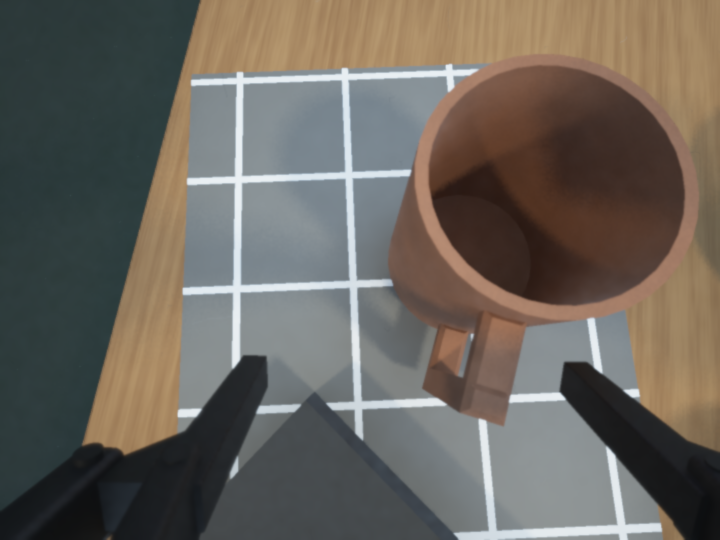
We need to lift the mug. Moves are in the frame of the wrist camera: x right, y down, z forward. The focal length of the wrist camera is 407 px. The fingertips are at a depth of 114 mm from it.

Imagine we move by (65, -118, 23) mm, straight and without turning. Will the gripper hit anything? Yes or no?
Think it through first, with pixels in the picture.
Path of the gripper's tip: (414, 374) to (600, 6)
Height above the table: 80 mm to 80 mm
After 15 mm, a finger hits the mug at (586, 314).
Answer: Yes

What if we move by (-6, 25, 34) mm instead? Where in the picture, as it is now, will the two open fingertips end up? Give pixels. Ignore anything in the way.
(273, 418) and (499, 422)

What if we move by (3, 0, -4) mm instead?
(275, 375) and (580, 381)

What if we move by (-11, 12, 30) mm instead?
(257, 385) and (489, 390)

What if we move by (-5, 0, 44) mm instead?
(281, 343) and (493, 347)

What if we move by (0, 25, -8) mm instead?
(260, 475) and (576, 481)

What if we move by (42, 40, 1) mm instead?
(417, 510) and (708, 516)

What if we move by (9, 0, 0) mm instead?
(301, 371) and (595, 377)

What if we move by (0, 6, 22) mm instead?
(282, 372) and (529, 377)
